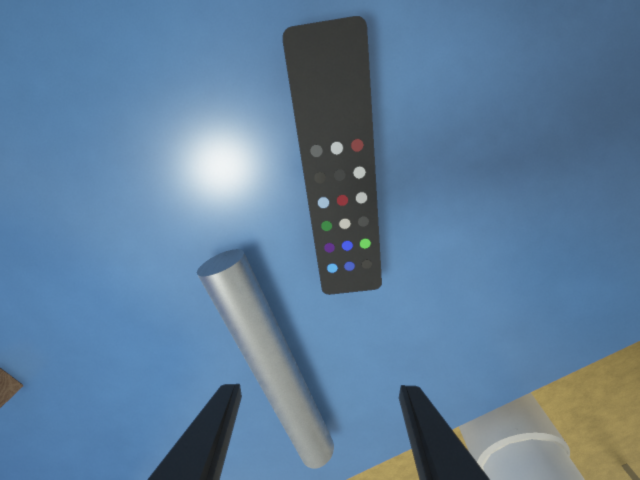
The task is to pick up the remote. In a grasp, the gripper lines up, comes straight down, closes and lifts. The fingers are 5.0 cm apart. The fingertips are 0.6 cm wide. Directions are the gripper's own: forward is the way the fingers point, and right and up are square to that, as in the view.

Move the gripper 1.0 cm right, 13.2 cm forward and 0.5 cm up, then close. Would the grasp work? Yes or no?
No

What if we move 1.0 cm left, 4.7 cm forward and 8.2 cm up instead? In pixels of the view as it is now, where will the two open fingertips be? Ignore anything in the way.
(220, 102) and (366, 103)

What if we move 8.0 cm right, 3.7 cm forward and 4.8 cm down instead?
(432, 393) and (534, 394)

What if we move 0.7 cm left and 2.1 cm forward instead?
(237, 342) and (369, 343)

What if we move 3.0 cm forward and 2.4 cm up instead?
(253, 274) and (388, 275)

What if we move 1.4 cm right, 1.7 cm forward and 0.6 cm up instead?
(289, 336) and (429, 337)

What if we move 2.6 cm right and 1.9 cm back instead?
(323, 454) and (516, 456)

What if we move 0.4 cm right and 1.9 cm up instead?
(247, 343) and (420, 344)
